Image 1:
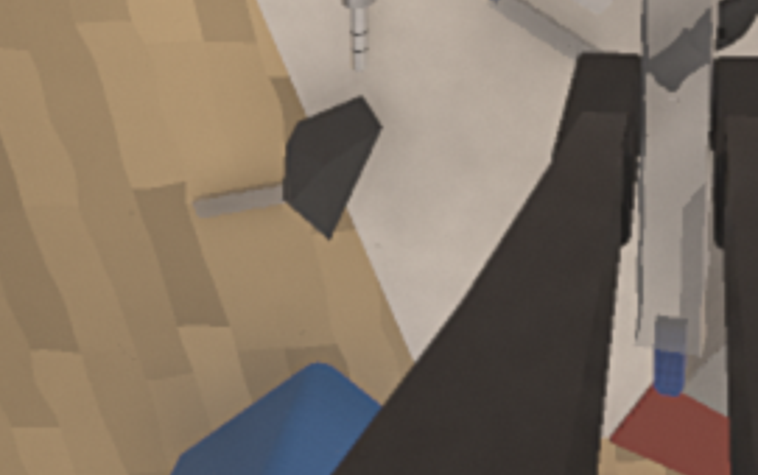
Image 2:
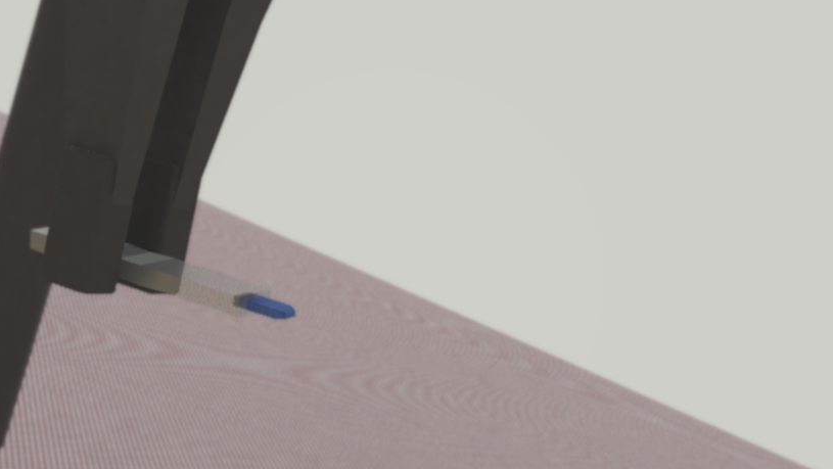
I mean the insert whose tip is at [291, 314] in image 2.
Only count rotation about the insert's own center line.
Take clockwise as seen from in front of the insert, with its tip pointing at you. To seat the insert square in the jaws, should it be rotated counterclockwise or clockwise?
clockwise
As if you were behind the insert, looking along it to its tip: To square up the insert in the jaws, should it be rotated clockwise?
no
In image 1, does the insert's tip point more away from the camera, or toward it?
away
